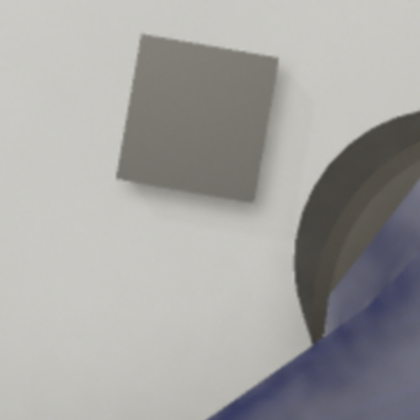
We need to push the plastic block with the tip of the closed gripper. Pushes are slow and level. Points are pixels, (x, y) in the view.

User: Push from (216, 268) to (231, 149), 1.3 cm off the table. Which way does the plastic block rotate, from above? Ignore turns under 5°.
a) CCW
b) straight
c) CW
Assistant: a

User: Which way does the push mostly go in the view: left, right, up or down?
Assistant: up
